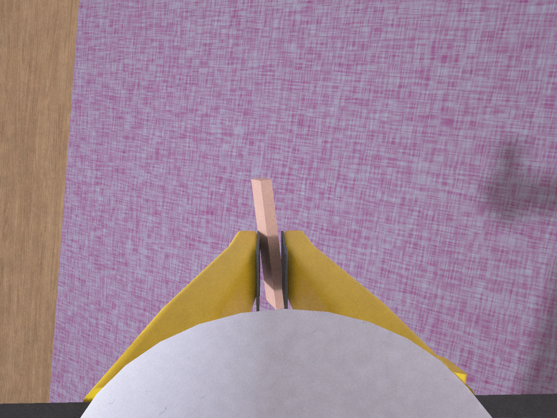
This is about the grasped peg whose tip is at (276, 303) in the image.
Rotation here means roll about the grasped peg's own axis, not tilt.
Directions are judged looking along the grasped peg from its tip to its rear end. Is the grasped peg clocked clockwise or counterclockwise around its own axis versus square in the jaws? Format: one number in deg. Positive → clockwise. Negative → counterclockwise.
18
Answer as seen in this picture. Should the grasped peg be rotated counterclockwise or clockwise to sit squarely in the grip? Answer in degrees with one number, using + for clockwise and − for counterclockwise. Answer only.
18
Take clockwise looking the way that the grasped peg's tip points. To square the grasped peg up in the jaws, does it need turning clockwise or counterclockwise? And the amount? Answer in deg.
clockwise, 18°
